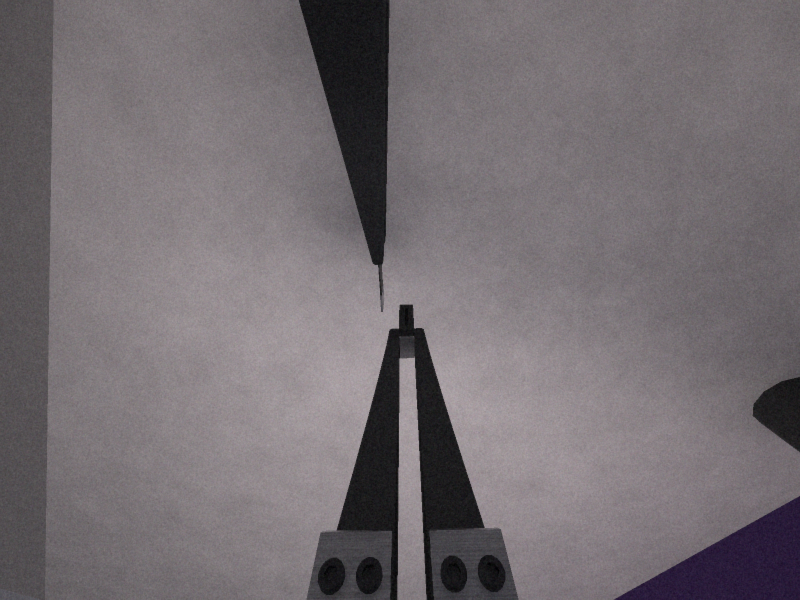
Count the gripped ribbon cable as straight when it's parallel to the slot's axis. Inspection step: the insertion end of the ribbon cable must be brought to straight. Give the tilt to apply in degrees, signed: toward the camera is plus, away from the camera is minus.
-8°

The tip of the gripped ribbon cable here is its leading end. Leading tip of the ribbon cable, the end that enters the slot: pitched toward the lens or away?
Toward the lens

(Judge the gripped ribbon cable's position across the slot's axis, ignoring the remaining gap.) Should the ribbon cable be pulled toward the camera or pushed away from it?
pulled

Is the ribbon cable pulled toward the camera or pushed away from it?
pushed

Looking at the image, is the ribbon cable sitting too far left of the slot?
Yes

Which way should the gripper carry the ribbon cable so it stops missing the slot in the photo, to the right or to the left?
It should carry it to the right.

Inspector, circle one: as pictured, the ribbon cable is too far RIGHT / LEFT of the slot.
Left
